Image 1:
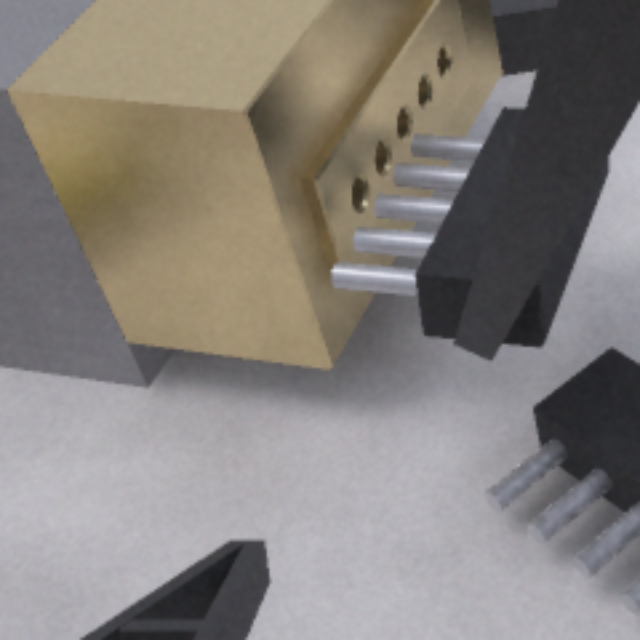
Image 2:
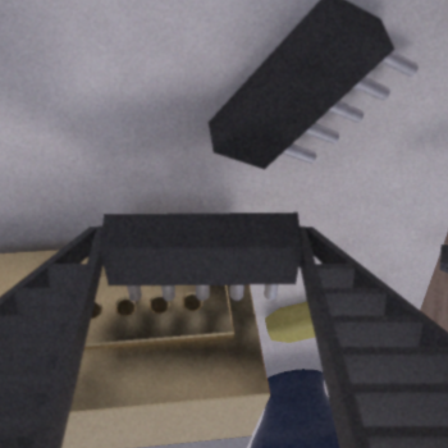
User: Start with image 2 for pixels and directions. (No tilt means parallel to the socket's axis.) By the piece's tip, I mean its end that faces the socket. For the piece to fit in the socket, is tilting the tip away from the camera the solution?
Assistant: Yes

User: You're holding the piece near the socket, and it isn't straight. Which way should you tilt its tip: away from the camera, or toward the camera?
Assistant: away

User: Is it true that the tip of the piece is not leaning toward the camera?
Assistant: No

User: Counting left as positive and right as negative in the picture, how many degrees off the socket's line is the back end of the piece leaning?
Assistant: 5°

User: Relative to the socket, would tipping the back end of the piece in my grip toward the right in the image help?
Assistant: Yes

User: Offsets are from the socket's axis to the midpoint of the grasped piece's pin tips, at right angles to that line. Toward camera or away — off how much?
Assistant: 2.4 mm away from the camera.

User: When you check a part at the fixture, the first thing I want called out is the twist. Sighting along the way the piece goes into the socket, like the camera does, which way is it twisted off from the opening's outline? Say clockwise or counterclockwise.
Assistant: clockwise

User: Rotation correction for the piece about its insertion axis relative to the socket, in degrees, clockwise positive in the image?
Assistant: -7

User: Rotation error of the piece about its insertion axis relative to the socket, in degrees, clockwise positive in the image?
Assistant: +7

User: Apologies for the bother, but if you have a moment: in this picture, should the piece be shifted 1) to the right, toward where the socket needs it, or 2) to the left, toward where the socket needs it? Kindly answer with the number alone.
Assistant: 2

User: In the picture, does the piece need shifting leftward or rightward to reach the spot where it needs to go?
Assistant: It needs shifting leftward.
